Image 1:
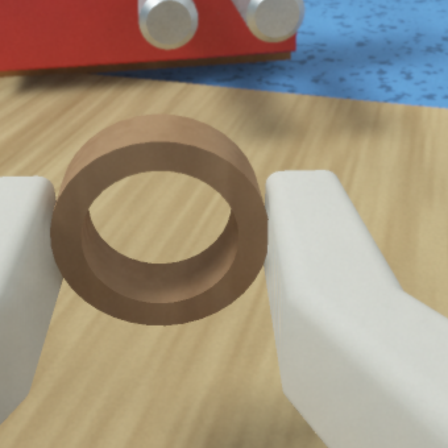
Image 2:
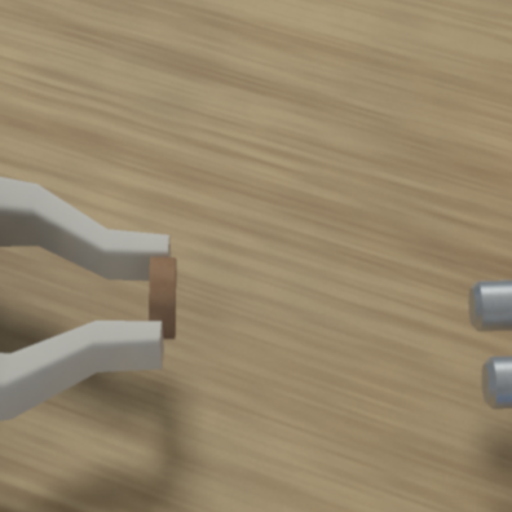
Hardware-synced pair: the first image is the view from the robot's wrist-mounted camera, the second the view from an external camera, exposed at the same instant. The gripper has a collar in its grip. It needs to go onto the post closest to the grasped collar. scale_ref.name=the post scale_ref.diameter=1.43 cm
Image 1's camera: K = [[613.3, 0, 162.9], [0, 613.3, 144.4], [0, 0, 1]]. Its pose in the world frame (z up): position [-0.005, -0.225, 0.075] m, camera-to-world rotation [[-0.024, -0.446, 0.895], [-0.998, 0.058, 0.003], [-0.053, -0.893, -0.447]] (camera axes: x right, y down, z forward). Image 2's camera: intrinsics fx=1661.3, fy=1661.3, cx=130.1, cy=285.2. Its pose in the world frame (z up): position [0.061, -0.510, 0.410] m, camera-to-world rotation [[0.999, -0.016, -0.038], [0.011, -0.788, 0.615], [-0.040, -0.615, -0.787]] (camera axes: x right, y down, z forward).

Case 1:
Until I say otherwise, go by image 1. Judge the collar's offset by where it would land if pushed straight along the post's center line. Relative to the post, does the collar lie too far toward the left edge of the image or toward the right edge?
It lies too far toward the left edge.
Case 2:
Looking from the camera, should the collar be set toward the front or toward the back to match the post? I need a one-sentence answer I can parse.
It should be set toward the back.
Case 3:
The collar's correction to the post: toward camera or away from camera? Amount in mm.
Away from camera, 2 mm.
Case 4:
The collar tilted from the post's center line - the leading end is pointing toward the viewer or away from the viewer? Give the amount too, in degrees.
away, 1°
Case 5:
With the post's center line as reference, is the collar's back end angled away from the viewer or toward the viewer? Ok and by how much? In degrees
toward, 1°
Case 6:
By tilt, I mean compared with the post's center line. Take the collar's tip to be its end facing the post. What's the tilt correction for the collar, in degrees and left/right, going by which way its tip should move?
2° left
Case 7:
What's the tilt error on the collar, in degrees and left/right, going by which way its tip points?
2° right
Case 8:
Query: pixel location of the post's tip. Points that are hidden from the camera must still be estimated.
(168, 22)
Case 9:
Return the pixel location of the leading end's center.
(160, 204)
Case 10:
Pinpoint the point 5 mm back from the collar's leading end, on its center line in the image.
(160, 228)
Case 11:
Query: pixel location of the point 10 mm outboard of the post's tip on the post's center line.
(171, 34)
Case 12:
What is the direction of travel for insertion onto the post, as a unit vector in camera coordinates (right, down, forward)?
[-0.05, -0.44, 0.89]
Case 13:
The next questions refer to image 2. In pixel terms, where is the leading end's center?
(175, 298)
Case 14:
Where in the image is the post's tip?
(471, 306)
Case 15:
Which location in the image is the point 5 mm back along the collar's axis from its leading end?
(158, 298)
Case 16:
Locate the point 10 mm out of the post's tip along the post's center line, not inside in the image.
(436, 307)
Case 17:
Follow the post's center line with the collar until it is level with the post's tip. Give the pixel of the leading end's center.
(469, 288)
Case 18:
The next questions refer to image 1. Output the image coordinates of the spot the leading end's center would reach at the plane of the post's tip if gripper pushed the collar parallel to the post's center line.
(145, 19)
